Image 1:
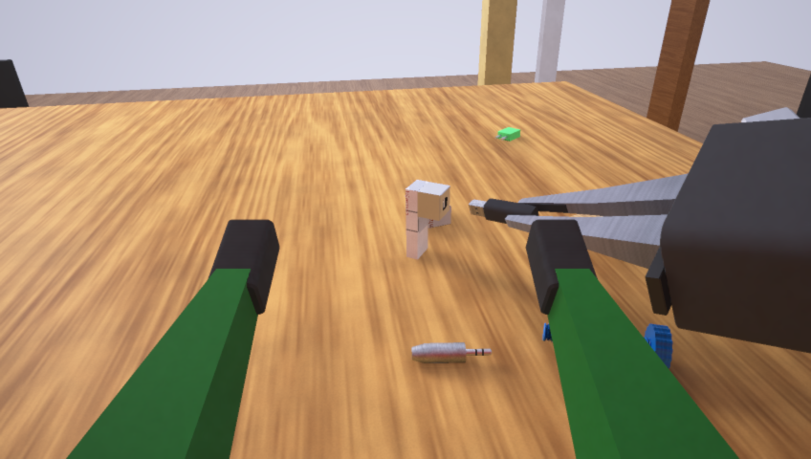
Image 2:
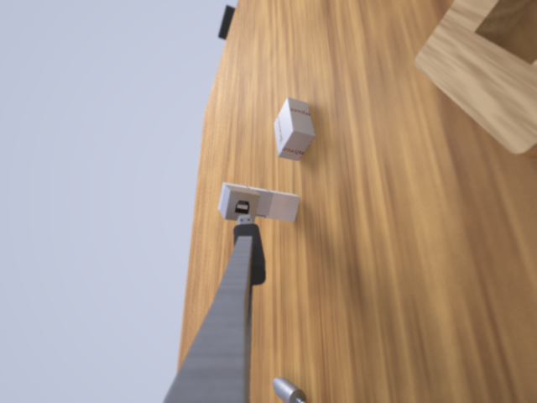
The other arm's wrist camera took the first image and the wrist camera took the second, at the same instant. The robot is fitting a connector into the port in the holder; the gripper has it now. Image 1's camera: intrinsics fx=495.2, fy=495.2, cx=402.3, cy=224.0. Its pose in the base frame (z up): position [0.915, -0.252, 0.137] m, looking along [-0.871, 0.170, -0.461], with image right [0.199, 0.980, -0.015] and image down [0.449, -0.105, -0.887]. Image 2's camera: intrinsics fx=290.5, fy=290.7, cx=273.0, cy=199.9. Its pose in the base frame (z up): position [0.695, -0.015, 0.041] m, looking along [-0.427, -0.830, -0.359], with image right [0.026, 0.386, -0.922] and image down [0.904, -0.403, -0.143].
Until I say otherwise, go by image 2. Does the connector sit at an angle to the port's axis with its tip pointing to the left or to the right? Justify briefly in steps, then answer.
Tip at (244, 220)
30 mm back along its center line: (249, 254)
If it were straight, that would be at (260, 241)
The difference has a component of 11.5 px to the left
At about 2.24 px/mm, that's 11.5 / 2.24 = 5.1 mm
Its back end leans asin(5.1 / 30) = 10° that way, so its tip points to the right
Final answer: Right

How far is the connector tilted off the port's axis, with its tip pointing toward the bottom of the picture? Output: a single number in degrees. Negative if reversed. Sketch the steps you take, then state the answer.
Tip at (244, 220)
30 mm back along its center line: (249, 254)
If it were straight, that would be at (260, 241)
The difference has a component of 12.8 px toward the bottom of the picture
At about 2.13 px/mm, that's 12.8 / 2.13 = 6.0 mm
Its back end leans asin(6.0 / 30) = 12° that way, so its tip points toward the top of the picture
Final answer: -12

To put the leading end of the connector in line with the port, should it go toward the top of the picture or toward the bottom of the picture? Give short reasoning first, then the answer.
Tip at (244, 220), port at (242, 207)
Gap along the axis ≈ 19.8 mm
Pushed straight in, it lands at (237, 210)
Its miss has a component of 3.0 px toward the bottom of the picture
Scale that way ≈ 1.62 px/mm
Offset = 3.0 / 1.62 = 1.9 mm
Final answer: Up

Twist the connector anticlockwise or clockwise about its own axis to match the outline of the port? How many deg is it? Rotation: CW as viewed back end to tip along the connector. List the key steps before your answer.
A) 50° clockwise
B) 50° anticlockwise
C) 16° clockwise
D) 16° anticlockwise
Across its tip, its midline runs from (237, 221) to (252, 220)
Matched to the port, that would run from (237, 219) to (252, 221)
So it's rolled about 16° anticlockwise
Final answer: C

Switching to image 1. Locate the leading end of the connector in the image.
(472, 206)

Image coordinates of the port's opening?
(445, 203)

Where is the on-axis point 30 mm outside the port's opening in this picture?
(488, 211)

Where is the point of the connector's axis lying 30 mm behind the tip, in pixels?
(513, 213)

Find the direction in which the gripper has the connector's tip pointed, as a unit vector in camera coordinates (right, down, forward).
[-0.76, -0.18, 0.63]

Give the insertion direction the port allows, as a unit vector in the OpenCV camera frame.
[-0.90, -0.19, 0.40]

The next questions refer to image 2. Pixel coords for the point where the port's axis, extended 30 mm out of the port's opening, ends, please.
(256, 222)

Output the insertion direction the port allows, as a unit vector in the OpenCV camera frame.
[-0.32, -0.24, 0.92]

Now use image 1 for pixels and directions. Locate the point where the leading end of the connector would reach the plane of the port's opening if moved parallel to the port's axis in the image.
(443, 200)
